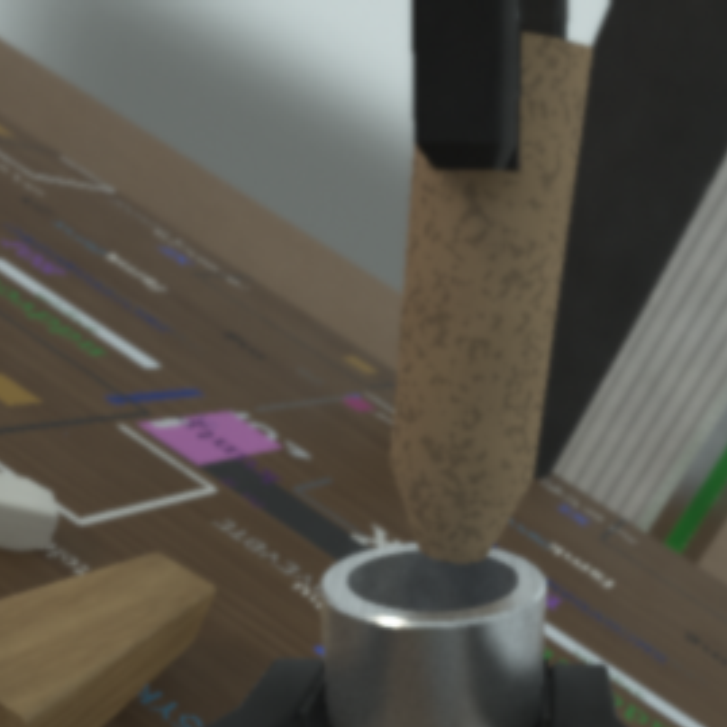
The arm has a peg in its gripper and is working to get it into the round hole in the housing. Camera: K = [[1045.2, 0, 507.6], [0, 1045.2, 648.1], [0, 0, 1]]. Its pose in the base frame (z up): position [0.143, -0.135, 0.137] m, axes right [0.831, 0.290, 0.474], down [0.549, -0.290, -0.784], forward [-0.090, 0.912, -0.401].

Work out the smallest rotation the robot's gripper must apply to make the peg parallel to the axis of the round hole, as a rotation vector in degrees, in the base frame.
[0, -6, -1]
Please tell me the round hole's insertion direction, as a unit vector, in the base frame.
[0.45, 0.12, -0.89]
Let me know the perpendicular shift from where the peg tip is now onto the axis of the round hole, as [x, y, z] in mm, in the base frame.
[0.4, -6.4, -0.6]
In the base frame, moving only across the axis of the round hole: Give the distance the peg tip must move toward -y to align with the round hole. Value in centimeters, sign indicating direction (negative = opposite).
0.64
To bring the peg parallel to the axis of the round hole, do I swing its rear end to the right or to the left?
Left
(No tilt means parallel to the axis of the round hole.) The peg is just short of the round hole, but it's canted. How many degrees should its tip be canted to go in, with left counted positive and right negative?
-6°
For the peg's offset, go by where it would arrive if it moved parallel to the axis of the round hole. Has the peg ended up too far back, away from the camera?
Yes
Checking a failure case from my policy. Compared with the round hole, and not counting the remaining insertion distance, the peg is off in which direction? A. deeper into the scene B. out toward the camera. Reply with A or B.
A
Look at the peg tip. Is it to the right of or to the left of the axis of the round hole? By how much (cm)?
Right, 0.22 cm
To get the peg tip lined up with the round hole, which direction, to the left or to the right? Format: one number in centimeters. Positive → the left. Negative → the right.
0.22
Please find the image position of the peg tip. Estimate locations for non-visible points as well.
(453, 548)
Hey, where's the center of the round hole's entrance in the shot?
(433, 578)
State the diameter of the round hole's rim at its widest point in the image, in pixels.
173 px
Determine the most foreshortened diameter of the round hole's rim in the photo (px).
62 px
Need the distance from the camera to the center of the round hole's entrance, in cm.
11.1 cm
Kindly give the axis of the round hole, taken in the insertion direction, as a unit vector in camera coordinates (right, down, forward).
[-0.02, 0.91, 0.42]
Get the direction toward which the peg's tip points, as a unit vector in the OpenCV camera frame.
[-0.12, 0.88, 0.45]
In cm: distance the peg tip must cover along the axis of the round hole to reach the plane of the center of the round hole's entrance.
0.12 cm
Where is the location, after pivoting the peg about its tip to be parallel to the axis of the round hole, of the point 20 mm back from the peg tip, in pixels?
(452, 364)
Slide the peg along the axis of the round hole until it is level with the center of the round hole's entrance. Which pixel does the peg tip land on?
(453, 558)
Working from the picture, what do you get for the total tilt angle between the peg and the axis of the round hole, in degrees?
7°
